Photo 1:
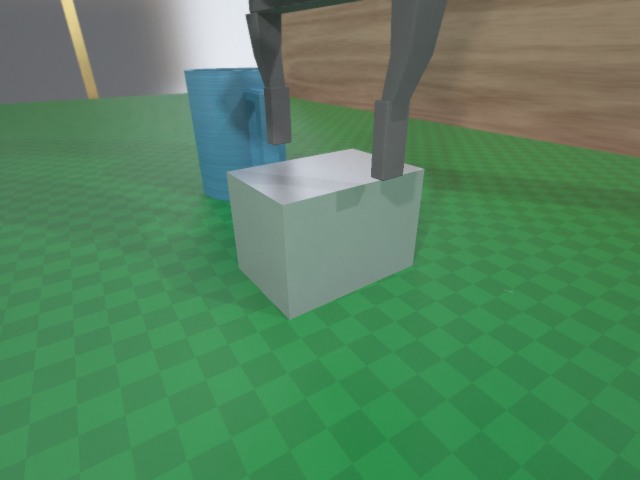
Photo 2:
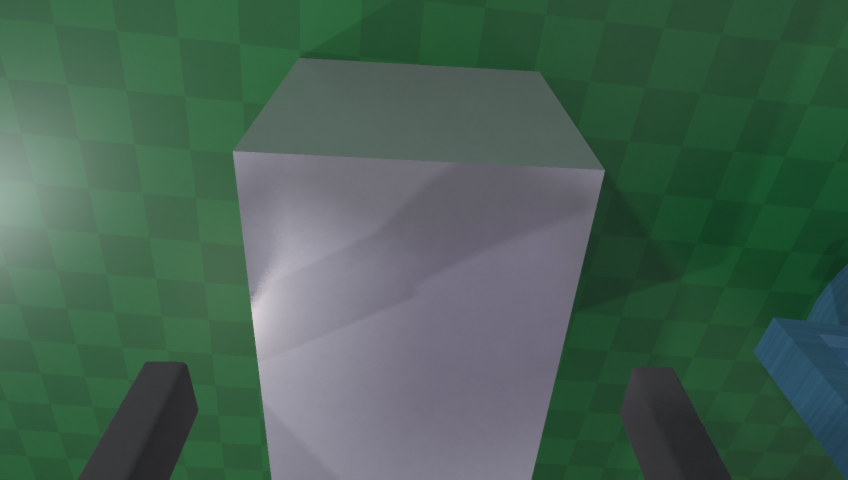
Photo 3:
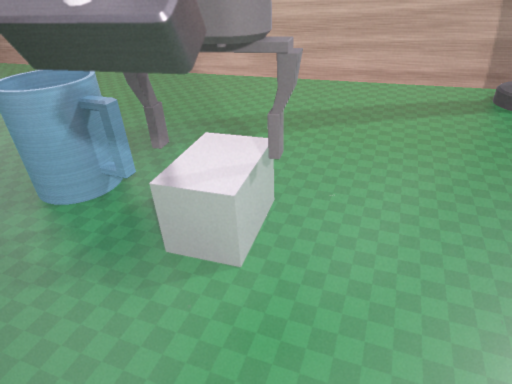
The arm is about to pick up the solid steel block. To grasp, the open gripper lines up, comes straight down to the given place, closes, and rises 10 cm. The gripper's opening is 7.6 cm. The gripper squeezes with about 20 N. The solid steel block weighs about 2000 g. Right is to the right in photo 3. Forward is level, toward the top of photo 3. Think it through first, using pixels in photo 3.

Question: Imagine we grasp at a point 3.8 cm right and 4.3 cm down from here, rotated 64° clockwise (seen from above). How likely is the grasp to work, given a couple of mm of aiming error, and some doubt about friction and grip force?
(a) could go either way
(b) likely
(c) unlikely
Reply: Open fingertips: (263, 175) and (285, 231)
Their height above the table: 2.0 cm
Way in: clear.
The fingers overlap it by 3.6 cm from their tips.
They meet a corner or a slope.
That's too steep for friction to hold.
Answer: c
